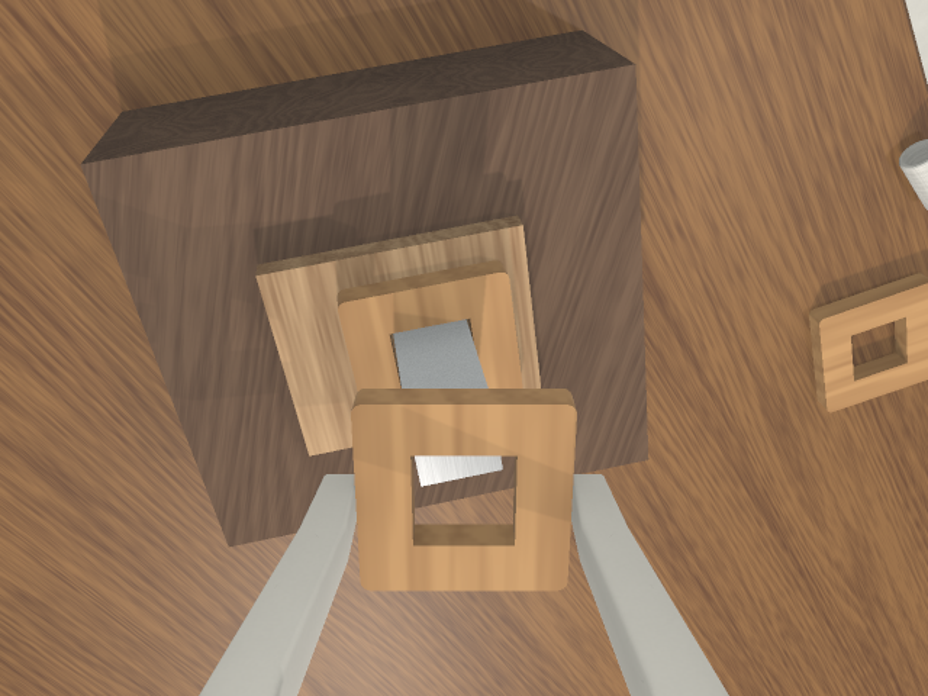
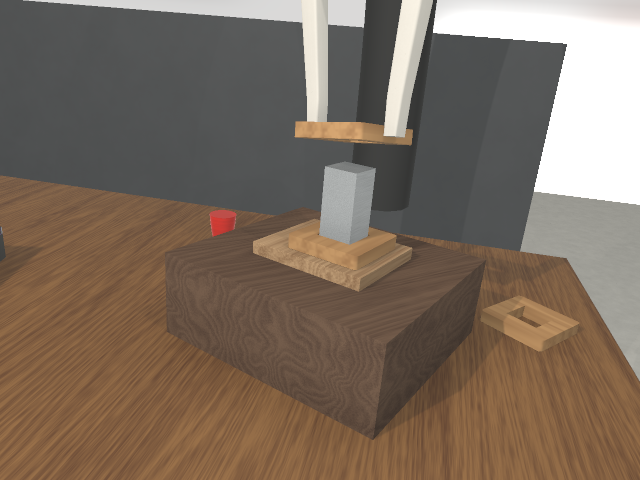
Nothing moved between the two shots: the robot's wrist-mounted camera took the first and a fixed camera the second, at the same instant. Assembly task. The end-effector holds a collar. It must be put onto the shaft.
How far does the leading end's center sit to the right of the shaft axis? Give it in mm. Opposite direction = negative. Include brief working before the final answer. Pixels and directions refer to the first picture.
Leading end at [463, 482], shaft at [456, 445]
Gap along the axis ≈ 15.2 mm
Pushed straight on, it lands at [455, 444]
Its miss has a component of 0.6 px left
Scale that way ≈ 3.95 px/mm
Offset = 0.6 / 3.95 = 0.2 mm
So: -0.2
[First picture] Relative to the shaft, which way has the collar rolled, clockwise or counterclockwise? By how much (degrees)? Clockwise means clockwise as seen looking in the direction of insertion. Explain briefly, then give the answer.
Across its leading end, its midline runs from [360, 482] to [567, 482]
Matched to the shaft, that would run from [362, 495] to [567, 468]
So it's rolled about 9° clockwise
So: 9° clockwise
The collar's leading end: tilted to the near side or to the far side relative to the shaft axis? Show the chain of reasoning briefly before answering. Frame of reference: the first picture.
If it were straight, the collar would be seen about 40° from end-on
It's seen about 31° from end-on
Its tail end leans 40 - 31 = 9° to the near side, so its leading end points to the far side
So: far side
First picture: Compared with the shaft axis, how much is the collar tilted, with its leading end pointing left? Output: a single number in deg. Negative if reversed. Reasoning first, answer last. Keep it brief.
Leading end at [463, 482]
10 mm back along its center line: [463, 505]
If it were straight, that would be at [470, 509]
The difference has a component of 5.2 px left
At about 4.41 px/mm, that's 5.2 / 4.41 = 1.2 mm
Its tail end leans asin(1.2 / 10) = 7° that way, so its leading end points right
So: -7
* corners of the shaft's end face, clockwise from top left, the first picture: [406, 419], [492, 402], [502, 469], [421, 486]
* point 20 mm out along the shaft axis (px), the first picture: [468, 496]
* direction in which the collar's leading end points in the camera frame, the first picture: [0.00, -0.38, 0.93]
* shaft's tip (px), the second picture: [350, 167]
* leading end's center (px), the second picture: [353, 141]
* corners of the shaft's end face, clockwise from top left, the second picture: [324, 166], [344, 161], [375, 168], [356, 173]
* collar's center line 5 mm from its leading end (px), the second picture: [354, 132]
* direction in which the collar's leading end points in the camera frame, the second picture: [-0.07, 0.99, 0.16]
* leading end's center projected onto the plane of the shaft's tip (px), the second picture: [350, 167]
